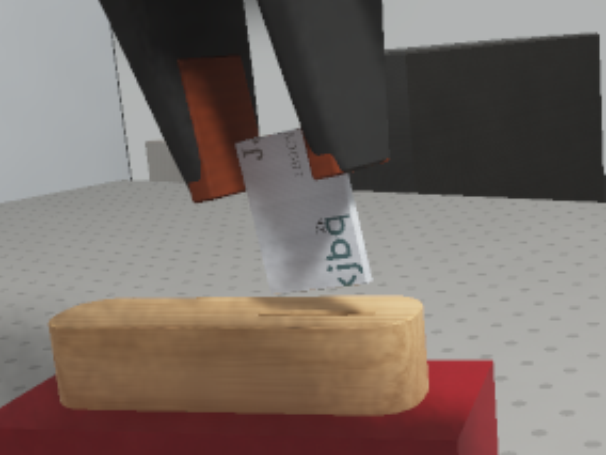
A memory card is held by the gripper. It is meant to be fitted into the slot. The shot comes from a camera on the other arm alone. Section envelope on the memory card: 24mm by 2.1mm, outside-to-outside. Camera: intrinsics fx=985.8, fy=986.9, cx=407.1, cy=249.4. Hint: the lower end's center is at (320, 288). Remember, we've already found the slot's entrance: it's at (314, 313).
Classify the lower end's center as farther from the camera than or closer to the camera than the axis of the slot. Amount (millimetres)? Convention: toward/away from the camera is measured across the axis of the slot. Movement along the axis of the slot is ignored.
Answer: Closer, 0.5 mm
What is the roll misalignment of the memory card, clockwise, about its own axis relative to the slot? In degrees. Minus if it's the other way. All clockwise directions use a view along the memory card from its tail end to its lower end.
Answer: 16.5
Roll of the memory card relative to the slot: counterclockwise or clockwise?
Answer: Clockwise
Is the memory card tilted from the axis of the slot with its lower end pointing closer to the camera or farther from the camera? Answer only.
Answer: Closer
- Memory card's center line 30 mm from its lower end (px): (286, 141)
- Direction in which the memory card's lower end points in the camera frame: [0.21, 0.97, 0.13]
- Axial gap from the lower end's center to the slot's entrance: 5.1 mm
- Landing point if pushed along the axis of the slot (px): (322, 313)
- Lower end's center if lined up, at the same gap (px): (312, 288)
